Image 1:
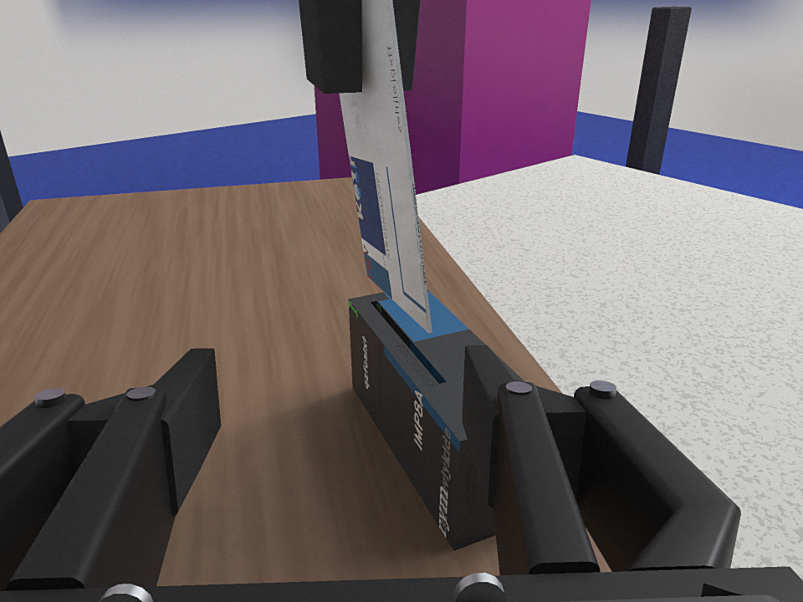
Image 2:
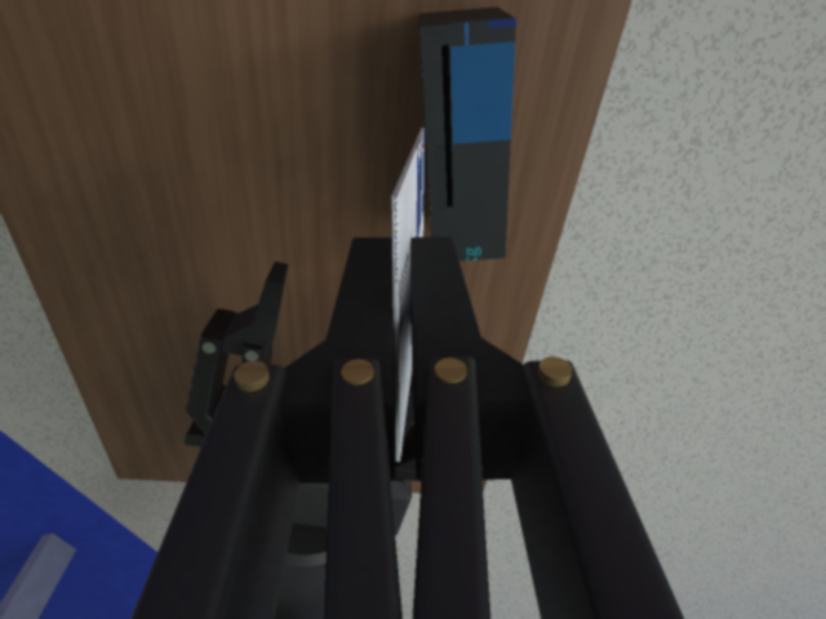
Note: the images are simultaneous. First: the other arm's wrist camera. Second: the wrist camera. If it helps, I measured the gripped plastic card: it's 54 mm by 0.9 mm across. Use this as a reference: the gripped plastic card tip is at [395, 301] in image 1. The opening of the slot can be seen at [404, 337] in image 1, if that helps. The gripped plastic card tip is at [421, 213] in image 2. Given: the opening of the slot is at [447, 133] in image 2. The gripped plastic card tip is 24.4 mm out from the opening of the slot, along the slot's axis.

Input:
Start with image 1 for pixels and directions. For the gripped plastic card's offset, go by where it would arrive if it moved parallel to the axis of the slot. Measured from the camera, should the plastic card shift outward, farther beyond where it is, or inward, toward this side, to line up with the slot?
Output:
Outward
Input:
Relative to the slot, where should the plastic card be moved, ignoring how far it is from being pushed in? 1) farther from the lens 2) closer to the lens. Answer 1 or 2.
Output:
1
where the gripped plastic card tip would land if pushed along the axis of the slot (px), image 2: [420, 185]
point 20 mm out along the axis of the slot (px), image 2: [451, 152]
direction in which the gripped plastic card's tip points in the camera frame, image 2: [0.07, -0.45, 0.89]
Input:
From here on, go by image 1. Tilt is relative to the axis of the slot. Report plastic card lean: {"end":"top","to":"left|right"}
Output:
{"end":"top","to":"left"}
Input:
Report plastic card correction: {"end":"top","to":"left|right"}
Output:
{"end":"top","to":"right"}
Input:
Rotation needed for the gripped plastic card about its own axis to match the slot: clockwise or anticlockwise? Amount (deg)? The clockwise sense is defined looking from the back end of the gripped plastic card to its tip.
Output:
anticlockwise, 4°
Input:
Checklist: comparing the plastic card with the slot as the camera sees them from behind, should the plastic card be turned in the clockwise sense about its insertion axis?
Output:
No
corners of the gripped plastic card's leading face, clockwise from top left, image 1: [368, 278], [371, 277], [430, 331], [426, 332]
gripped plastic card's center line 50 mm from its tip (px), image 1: [369, 114]
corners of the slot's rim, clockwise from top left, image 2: [441, 45], [449, 44], [453, 206], [446, 207]
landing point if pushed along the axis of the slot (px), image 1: [395, 374]
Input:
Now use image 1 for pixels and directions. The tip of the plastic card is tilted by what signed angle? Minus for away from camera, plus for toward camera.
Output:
+8°
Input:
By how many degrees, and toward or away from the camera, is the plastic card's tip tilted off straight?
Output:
8 degrees, toward the camera.
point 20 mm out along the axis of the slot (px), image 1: [404, 282]
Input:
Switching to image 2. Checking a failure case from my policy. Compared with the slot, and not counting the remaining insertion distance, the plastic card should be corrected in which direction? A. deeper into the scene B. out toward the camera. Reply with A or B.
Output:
B
